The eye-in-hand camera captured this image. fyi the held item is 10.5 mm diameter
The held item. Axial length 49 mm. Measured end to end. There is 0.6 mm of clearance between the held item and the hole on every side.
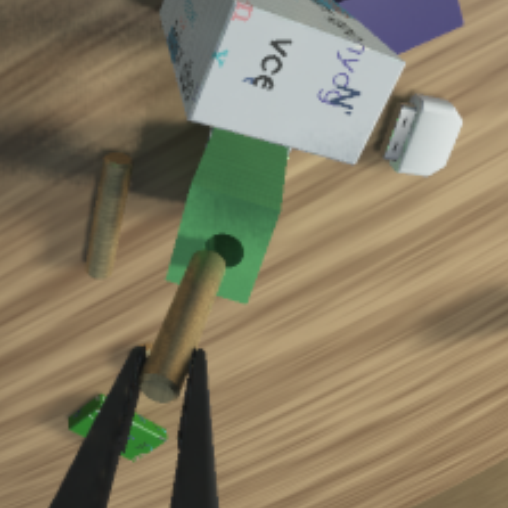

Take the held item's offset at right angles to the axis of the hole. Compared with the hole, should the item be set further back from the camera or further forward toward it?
Further forward
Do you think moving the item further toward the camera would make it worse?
No
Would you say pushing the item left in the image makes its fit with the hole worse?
Yes
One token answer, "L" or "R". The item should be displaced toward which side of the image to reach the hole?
R
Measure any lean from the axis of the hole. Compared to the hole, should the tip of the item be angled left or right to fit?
Left.
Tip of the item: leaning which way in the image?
Right
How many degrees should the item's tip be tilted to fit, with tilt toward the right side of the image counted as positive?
-4°
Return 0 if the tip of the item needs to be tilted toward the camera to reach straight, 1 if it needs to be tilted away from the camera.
1
